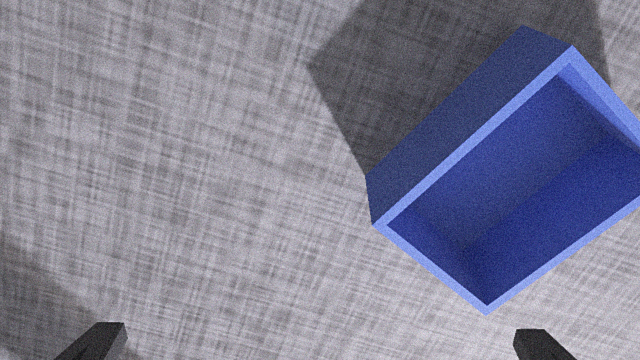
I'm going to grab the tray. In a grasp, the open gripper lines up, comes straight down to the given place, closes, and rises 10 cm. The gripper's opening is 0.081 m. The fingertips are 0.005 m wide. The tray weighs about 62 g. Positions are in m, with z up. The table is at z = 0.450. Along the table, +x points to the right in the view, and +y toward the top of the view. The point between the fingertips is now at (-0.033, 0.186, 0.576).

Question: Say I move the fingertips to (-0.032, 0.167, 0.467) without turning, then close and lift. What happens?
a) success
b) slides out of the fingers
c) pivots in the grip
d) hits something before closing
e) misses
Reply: a
